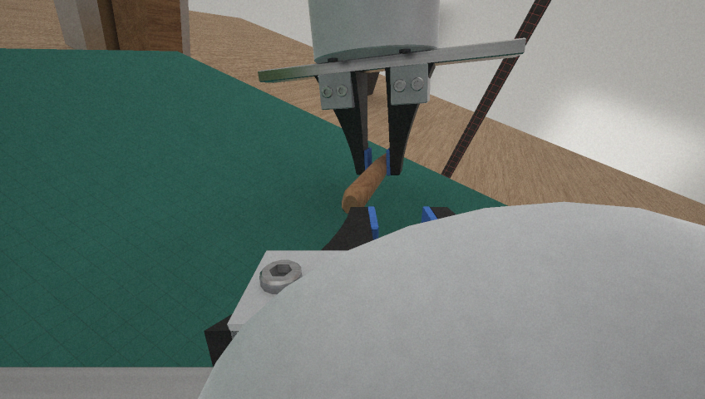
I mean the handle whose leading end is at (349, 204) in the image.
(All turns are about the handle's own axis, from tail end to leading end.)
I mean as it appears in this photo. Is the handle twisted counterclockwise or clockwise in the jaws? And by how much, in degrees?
Clockwise, 19.8°
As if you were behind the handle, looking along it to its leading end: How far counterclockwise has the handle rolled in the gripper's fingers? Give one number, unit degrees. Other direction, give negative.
19.8
